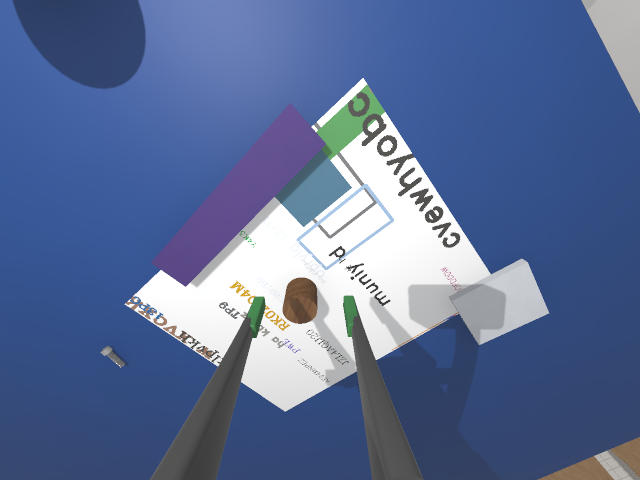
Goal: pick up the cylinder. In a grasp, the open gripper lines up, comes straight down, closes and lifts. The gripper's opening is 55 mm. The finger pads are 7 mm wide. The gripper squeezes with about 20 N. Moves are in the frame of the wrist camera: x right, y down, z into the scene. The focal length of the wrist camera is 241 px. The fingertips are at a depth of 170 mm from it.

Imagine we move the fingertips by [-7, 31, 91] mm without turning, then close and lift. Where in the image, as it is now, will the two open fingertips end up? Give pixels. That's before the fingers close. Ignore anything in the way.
[278, 309] and [329, 308]

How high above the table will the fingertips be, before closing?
9 mm

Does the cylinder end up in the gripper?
No

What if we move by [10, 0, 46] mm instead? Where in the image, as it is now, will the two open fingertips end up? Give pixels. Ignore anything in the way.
[288, 288] and [349, 288]

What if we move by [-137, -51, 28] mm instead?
[107, 231] and [174, 230]
